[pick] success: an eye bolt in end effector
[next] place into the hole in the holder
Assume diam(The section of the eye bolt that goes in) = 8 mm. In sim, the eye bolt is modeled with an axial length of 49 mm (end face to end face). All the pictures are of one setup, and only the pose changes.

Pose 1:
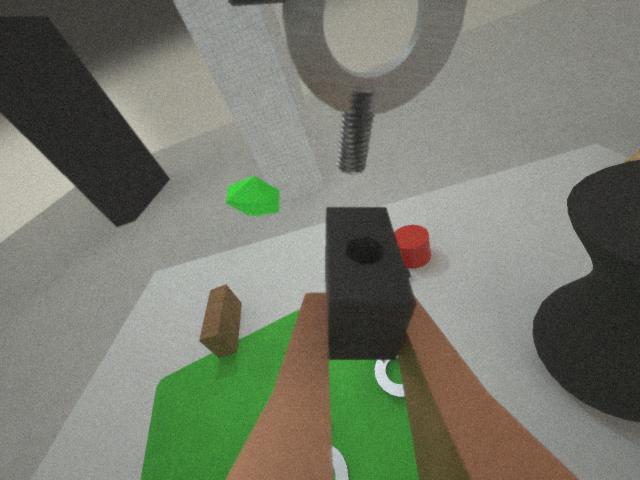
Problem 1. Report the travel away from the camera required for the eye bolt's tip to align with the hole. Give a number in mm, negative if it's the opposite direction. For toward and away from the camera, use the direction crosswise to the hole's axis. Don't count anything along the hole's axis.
-22.4
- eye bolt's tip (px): (350, 168)
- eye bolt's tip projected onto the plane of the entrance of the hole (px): (348, 195)

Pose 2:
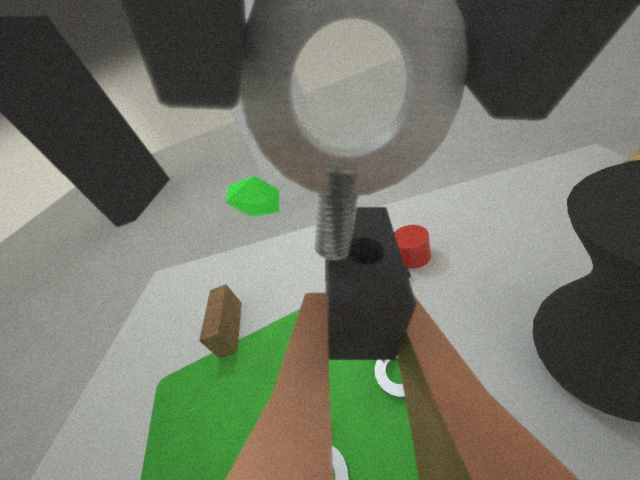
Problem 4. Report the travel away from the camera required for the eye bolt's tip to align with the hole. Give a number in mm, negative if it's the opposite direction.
+1.7
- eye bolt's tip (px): (331, 249)
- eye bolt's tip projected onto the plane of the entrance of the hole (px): (331, 252)

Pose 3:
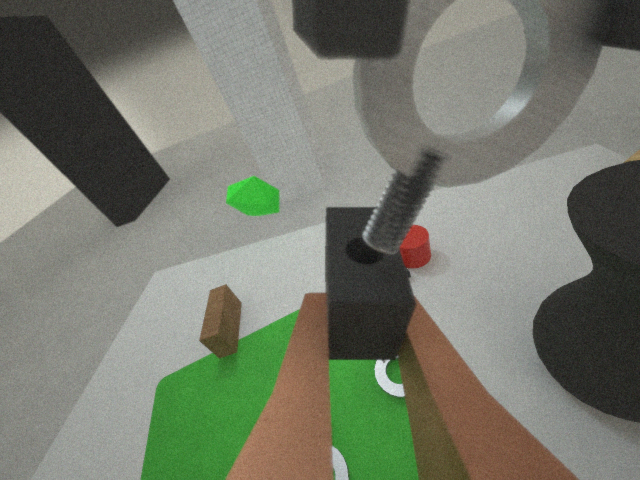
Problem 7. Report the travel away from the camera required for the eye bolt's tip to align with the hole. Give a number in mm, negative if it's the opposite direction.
+3.7
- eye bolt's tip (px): (379, 243)
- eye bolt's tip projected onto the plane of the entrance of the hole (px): (375, 263)

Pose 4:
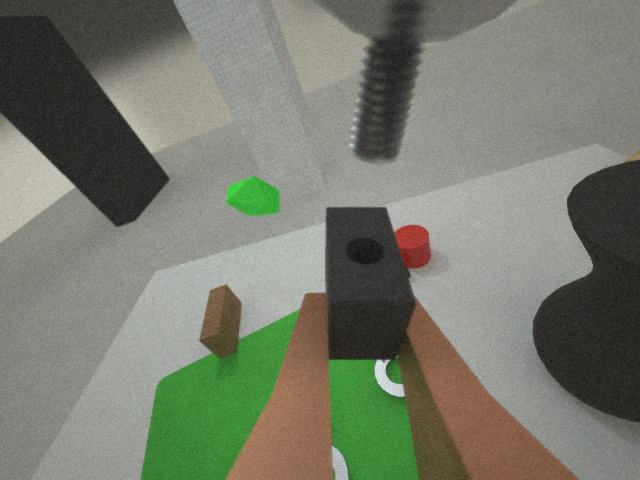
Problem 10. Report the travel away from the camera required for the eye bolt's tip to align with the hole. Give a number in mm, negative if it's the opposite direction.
+5.0
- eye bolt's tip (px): (373, 154)
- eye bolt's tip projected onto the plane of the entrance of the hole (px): (358, 265)

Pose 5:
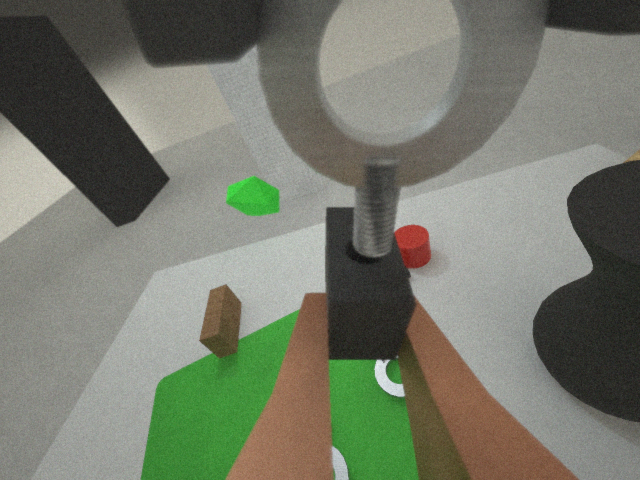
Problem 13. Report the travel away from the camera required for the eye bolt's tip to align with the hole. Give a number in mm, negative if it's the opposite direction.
+3.4
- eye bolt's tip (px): (372, 244)
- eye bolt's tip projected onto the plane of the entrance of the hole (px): (369, 261)

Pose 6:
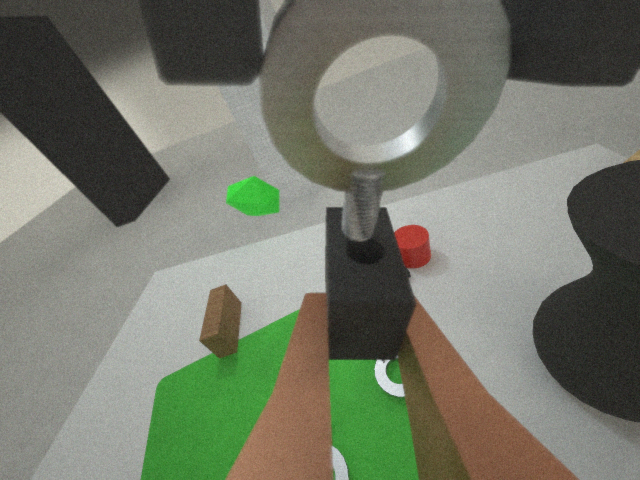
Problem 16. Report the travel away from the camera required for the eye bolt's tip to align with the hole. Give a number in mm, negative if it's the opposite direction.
-6.2
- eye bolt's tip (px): (357, 228)
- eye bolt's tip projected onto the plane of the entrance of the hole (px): (357, 232)

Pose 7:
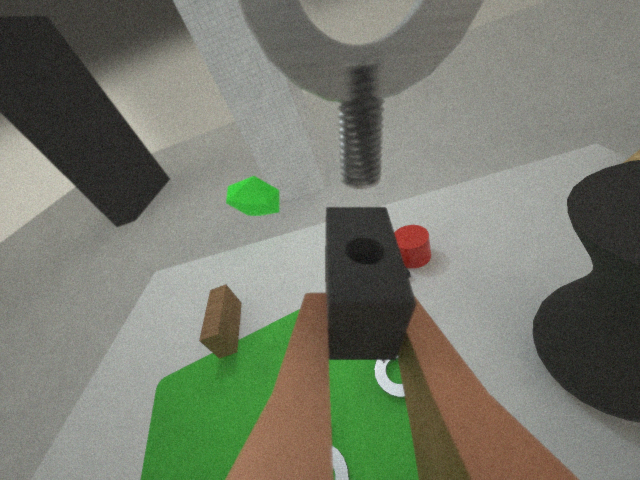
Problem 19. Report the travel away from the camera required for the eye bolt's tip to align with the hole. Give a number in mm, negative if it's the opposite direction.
-2.2
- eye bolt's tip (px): (360, 180)
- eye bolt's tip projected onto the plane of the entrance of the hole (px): (353, 242)

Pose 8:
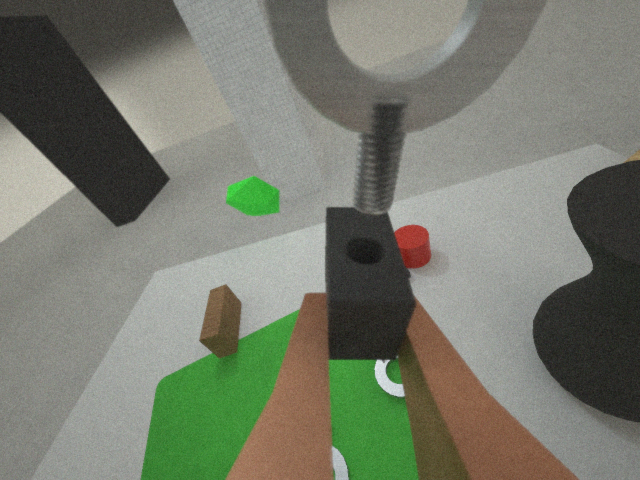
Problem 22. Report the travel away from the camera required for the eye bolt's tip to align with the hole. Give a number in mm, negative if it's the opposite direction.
0.0
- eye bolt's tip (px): (371, 203)
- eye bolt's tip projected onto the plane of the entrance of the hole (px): (365, 250)
